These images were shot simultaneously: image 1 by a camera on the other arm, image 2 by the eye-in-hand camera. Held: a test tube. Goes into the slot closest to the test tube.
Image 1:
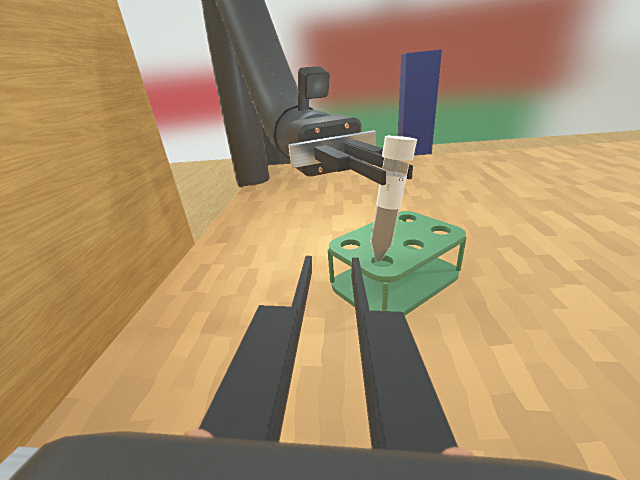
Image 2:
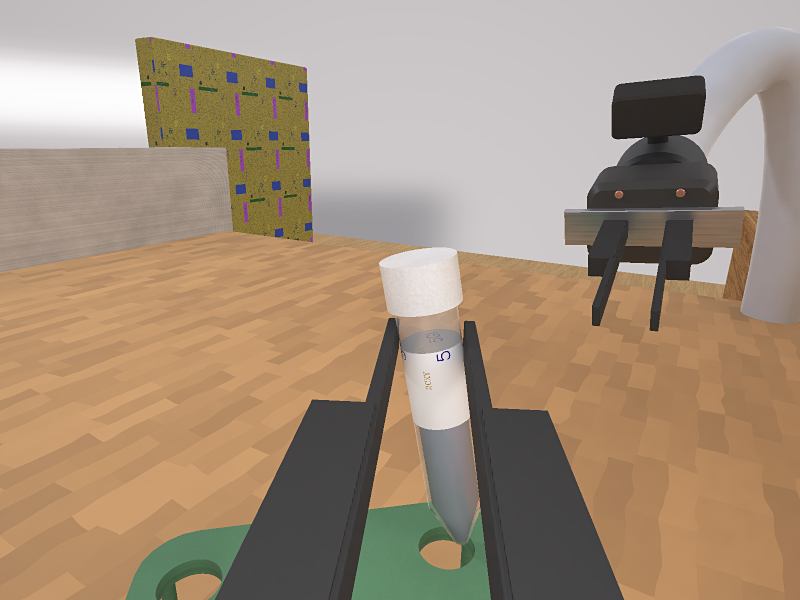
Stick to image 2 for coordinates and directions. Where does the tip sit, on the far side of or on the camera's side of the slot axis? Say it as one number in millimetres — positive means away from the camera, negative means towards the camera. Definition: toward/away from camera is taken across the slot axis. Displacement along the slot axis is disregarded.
2
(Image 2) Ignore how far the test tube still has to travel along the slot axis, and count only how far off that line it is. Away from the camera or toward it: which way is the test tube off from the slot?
away
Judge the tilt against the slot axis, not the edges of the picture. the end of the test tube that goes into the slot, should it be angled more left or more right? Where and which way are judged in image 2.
left
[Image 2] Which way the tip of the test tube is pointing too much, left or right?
It points too much to the right.
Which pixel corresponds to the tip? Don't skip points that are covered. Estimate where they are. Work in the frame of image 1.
[377, 261]
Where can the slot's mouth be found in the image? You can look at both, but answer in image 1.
[382, 260]
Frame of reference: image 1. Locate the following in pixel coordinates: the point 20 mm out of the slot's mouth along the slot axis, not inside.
[382, 241]
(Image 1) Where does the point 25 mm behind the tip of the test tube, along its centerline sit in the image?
[382, 235]
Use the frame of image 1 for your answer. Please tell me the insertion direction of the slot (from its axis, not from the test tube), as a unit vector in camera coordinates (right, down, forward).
[0.09, 0.87, 0.49]
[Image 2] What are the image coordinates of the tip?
[461, 540]
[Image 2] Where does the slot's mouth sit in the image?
[446, 546]
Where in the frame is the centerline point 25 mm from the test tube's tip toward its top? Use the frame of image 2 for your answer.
[452, 480]
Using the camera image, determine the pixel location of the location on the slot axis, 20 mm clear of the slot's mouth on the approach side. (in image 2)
[449, 499]
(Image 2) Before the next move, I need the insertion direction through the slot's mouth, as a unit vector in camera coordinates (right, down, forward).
[-0.02, 0.95, 0.31]
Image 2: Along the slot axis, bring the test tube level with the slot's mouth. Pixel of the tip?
[461, 545]
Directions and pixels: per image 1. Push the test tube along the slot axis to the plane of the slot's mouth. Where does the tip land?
[377, 263]
